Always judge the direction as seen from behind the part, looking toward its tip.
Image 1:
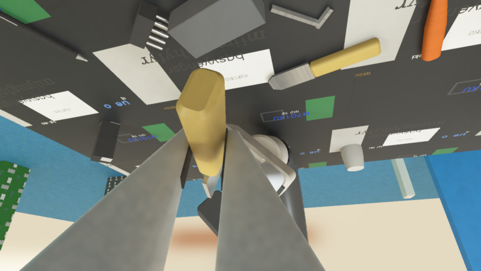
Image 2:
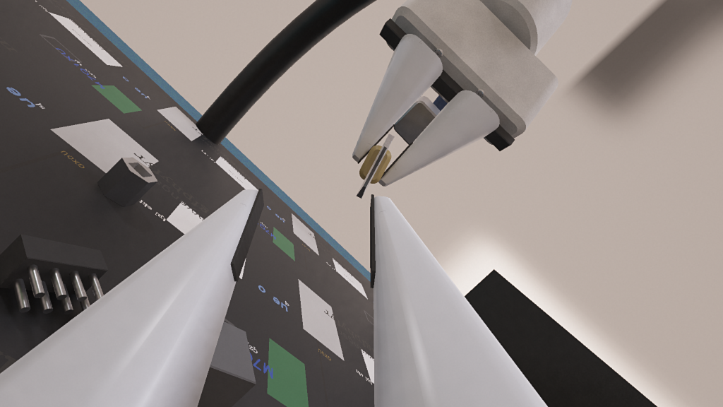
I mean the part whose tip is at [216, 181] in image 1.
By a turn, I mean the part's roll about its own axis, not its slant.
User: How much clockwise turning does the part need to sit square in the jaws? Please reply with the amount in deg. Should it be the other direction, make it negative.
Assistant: -15
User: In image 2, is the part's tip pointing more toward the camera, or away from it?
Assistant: Toward
